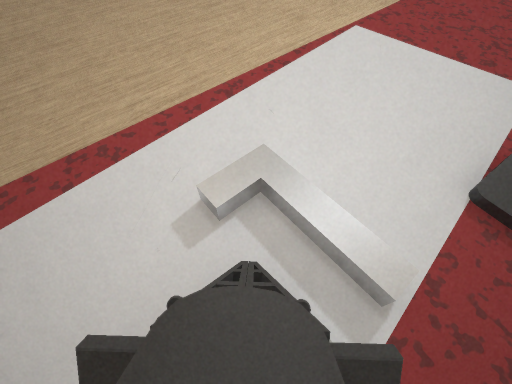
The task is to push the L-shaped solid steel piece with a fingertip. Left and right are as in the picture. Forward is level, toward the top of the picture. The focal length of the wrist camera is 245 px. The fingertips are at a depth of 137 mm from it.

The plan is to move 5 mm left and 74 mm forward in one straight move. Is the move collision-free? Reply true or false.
false

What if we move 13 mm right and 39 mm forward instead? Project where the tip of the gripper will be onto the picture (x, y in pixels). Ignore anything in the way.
[270, 205]
